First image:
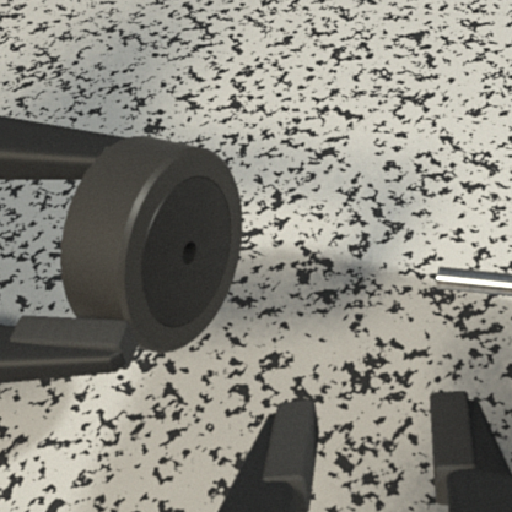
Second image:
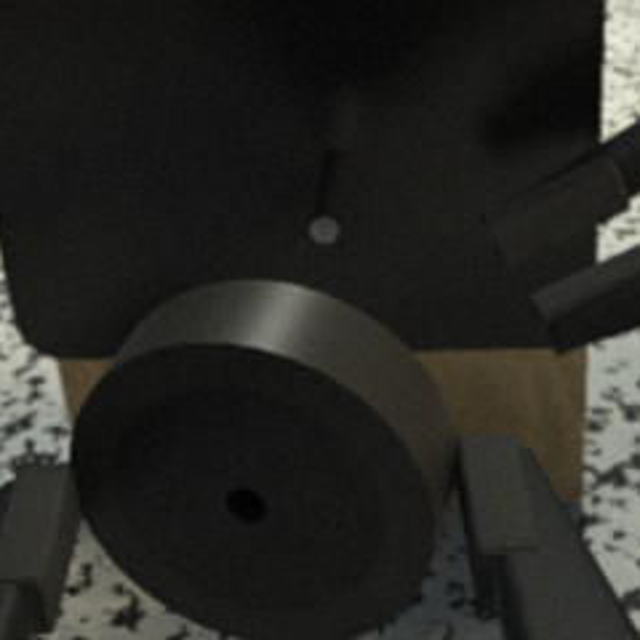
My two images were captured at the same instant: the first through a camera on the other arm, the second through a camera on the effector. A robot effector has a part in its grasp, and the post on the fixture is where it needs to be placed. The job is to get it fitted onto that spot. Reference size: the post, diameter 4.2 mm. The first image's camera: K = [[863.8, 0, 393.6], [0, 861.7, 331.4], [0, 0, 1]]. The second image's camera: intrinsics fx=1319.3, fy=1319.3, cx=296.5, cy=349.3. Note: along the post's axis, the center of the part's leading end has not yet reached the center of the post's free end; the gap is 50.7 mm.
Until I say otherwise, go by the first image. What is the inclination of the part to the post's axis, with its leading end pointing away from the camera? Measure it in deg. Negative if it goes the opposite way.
-8.4
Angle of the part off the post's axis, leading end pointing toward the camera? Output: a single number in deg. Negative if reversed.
8.4
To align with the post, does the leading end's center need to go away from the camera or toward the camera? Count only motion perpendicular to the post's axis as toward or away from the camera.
toward
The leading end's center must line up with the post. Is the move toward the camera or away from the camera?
toward
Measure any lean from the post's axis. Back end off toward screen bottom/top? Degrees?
Toward screen top, 7.2°
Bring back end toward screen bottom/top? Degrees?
Toward screen bottom, 7.2°
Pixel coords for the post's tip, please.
[438, 277]
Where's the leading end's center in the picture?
[189, 252]
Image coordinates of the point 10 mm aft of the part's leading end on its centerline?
[147, 242]
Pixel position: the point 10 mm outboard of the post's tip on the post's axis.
[386, 272]
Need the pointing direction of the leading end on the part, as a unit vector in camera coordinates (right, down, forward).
[0.92, 0.24, -0.31]
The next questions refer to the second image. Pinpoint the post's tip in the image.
[324, 230]
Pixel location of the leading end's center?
[282, 433]
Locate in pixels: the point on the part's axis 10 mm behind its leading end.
[256, 485]
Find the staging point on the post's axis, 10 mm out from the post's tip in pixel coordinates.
[319, 261]
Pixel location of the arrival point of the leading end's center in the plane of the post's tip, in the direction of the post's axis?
[317, 241]
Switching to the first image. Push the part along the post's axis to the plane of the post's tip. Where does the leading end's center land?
[439, 279]
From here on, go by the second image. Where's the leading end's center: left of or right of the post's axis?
left
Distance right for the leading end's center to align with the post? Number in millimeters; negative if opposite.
0.8
